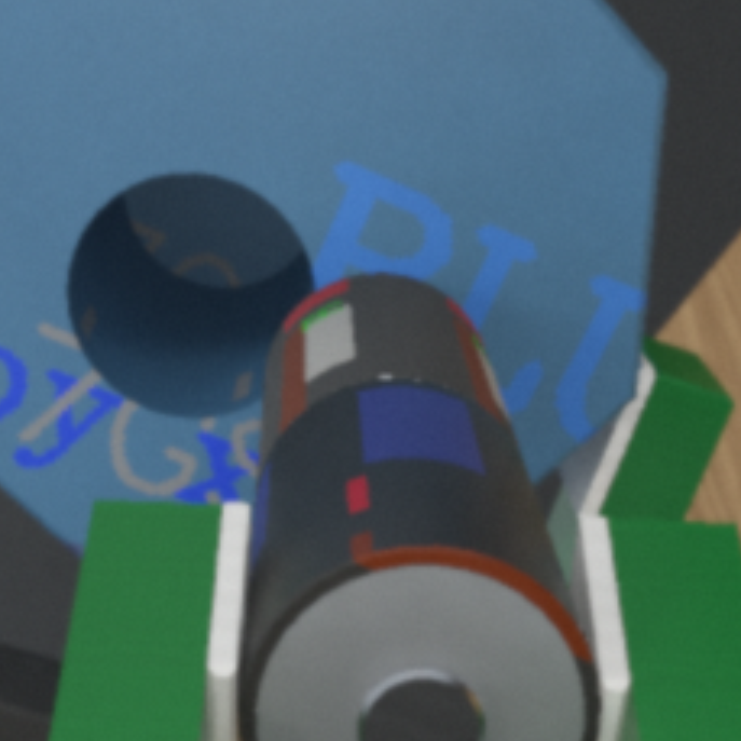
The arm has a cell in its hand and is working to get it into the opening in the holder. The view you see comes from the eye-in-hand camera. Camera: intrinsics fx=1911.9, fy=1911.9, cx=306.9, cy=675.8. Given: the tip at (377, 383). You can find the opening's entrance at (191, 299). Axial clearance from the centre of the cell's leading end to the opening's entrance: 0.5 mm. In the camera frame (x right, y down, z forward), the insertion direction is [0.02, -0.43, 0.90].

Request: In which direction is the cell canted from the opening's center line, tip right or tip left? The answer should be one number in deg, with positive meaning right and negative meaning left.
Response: -0.9
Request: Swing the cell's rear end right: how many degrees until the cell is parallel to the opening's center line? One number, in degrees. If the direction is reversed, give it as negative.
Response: -0.9
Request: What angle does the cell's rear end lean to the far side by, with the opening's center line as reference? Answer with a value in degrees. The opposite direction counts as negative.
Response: -2.2
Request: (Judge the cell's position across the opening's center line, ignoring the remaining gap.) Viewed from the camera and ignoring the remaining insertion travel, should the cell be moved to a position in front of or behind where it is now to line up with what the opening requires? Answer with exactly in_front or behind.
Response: in_front
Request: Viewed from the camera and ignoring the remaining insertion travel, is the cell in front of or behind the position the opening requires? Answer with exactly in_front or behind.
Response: behind
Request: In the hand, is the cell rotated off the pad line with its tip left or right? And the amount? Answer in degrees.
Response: 1.0 deg left
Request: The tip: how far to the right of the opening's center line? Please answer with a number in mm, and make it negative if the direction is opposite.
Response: 15.6
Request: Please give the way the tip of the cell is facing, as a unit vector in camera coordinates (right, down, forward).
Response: [0.00, -0.40, 0.92]
